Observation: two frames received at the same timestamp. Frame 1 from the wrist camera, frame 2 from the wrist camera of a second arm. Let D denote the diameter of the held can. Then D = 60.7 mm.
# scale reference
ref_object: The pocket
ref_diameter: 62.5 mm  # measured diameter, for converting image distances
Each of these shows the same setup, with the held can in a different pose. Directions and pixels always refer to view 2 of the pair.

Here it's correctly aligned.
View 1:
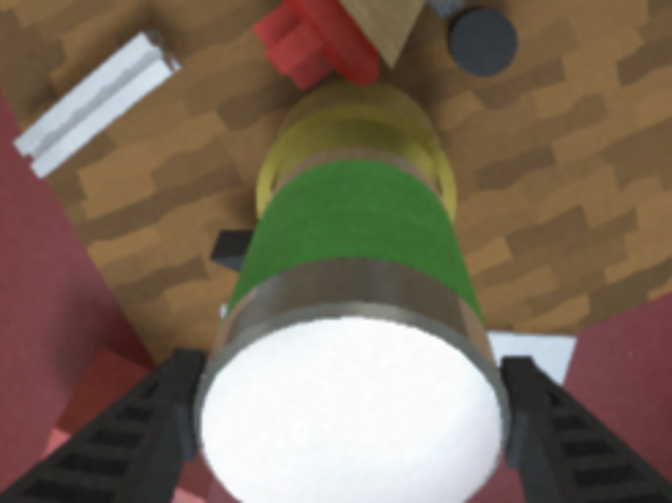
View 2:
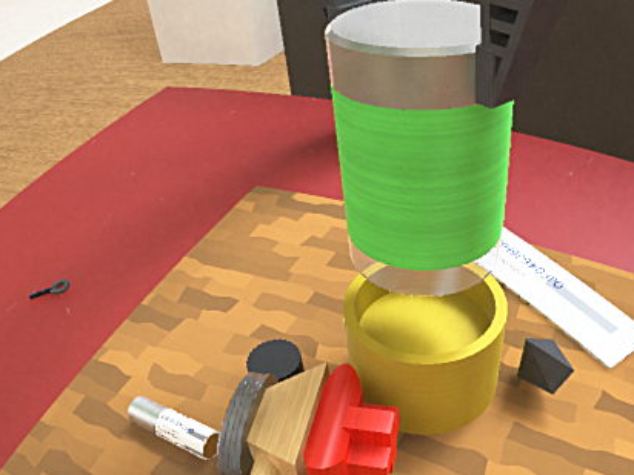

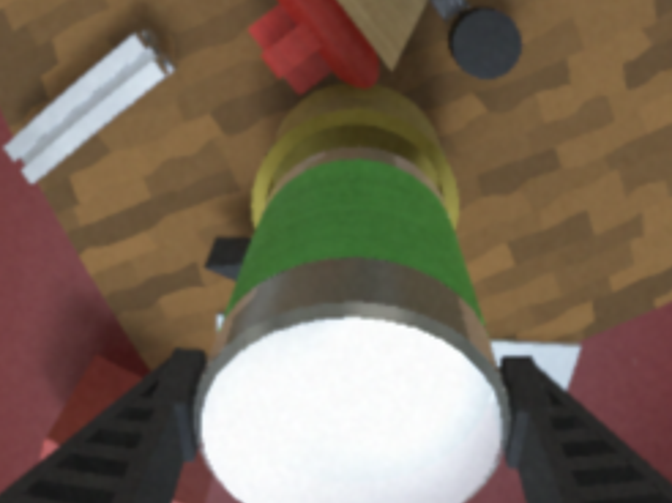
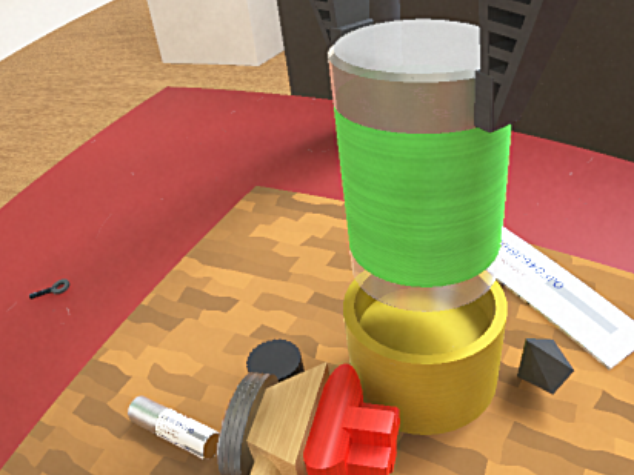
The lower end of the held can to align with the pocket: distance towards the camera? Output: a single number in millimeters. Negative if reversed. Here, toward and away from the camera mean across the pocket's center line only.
0.5
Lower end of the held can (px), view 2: (425, 265)

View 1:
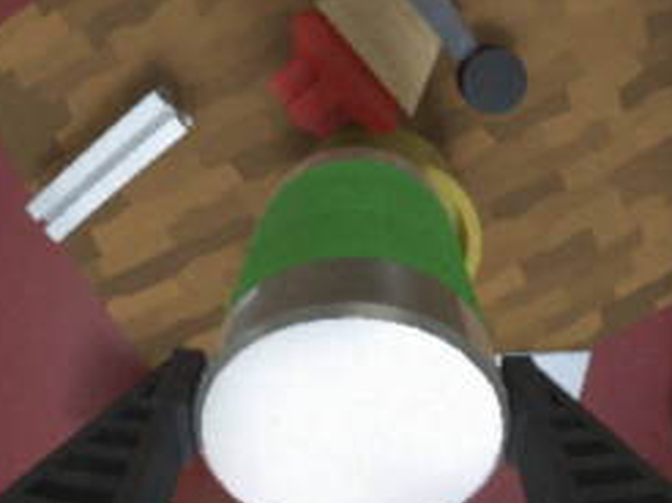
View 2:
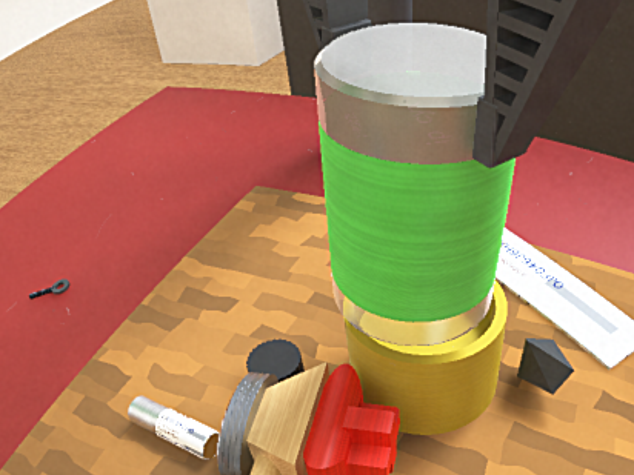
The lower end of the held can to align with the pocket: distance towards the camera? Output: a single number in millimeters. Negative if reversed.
-21.2
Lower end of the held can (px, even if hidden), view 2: (412, 289)

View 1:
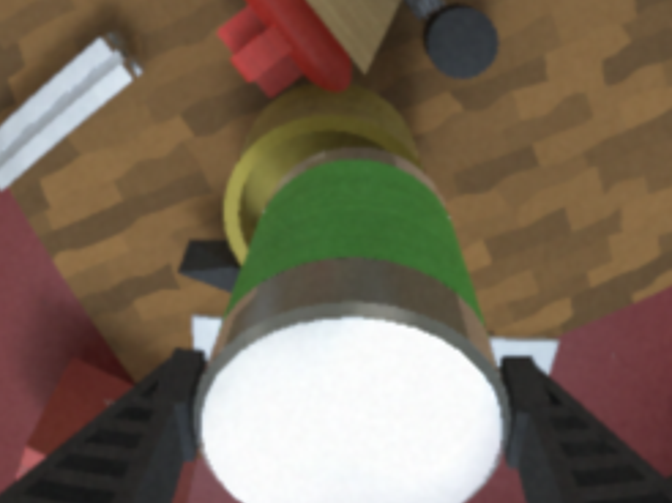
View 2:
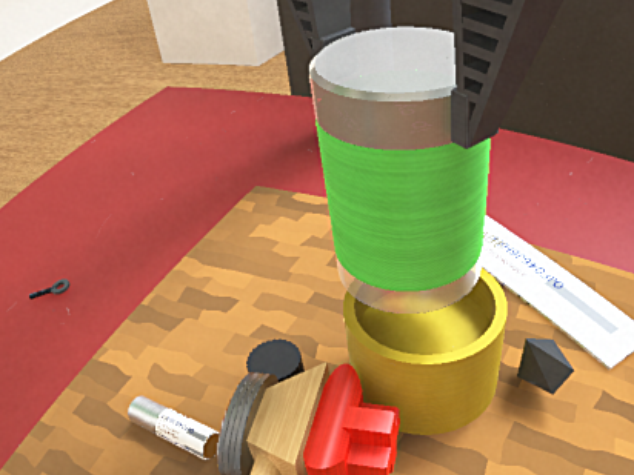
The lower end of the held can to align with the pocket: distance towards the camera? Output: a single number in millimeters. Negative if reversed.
5.5
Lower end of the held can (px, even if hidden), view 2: (409, 265)
